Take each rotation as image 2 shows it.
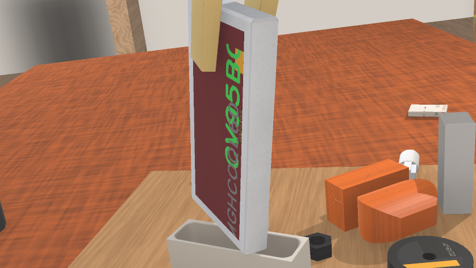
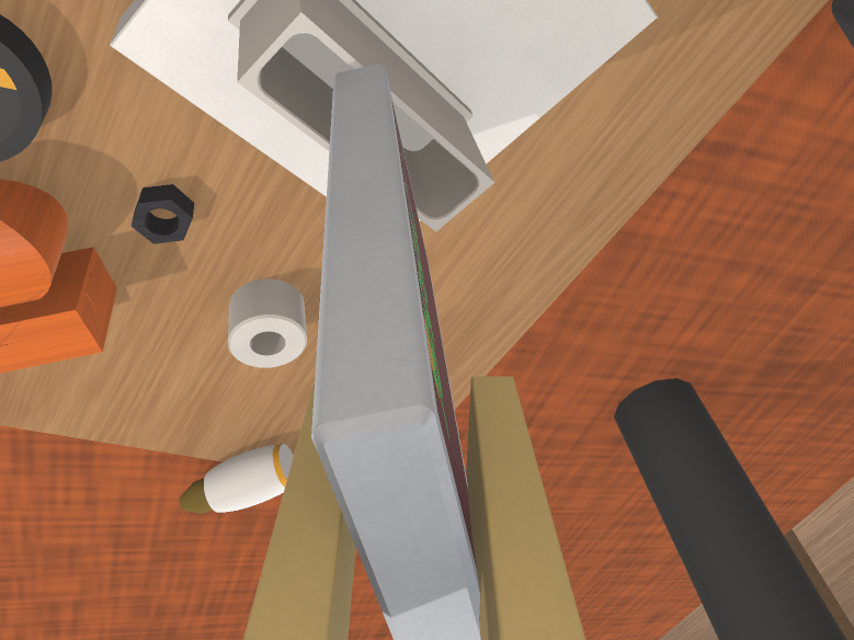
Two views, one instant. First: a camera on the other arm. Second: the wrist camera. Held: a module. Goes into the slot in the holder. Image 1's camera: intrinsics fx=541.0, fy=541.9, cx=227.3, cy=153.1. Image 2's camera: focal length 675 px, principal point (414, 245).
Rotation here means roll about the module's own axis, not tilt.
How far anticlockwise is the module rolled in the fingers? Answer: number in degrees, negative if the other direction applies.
11

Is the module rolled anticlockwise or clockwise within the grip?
Anticlockwise

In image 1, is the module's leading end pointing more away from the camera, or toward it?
Away
